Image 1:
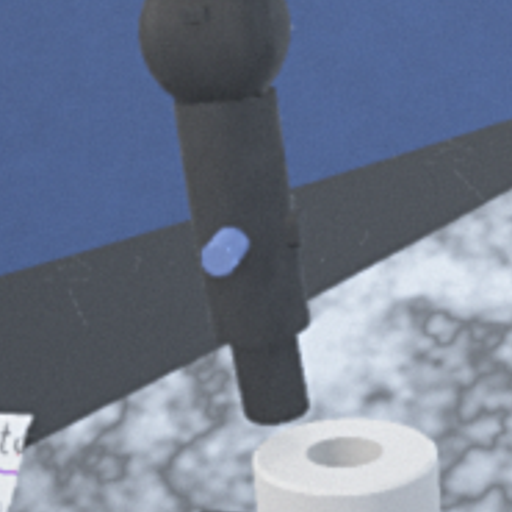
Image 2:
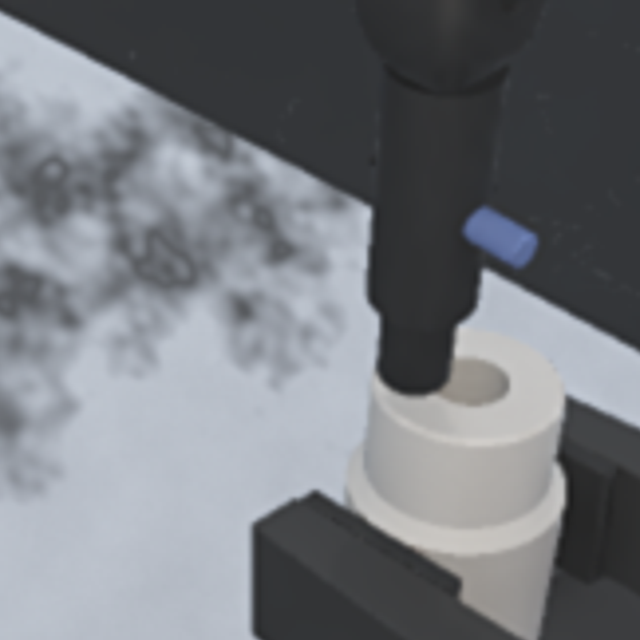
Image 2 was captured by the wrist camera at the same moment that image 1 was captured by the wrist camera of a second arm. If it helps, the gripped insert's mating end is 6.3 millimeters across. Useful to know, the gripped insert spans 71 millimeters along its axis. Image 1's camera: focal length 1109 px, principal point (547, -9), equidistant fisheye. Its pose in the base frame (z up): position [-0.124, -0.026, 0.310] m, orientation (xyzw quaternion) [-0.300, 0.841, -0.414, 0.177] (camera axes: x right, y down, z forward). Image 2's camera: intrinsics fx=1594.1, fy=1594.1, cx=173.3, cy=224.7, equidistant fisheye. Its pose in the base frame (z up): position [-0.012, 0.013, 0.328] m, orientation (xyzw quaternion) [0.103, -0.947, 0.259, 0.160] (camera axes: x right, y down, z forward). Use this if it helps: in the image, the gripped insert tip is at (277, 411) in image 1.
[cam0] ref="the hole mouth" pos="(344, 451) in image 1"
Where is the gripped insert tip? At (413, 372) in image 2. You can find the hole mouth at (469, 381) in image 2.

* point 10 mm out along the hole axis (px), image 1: (337, 349)
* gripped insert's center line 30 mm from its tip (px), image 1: (224, 92)
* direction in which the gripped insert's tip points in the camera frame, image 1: [0.10, 0.99, 0.09]
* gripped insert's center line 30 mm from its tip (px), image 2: (446, 59)
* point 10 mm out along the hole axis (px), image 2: (480, 282)
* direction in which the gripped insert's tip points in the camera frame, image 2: [0.01, 0.80, 0.60]
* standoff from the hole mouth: 0.33 cm
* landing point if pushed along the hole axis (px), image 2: (409, 404)
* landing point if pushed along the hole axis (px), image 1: (280, 444)
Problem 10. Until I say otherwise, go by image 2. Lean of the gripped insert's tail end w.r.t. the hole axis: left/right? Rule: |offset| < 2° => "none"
none
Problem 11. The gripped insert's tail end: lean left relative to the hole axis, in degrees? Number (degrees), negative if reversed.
-0.8
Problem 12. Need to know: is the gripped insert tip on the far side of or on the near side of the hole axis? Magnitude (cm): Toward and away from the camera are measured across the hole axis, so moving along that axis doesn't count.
near side, 0.43 cm
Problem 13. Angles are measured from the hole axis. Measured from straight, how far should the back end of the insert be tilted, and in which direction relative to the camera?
6.4°, away from the camera
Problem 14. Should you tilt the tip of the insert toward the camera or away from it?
toward
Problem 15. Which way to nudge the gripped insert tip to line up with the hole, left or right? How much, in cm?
right, 0.48 cm
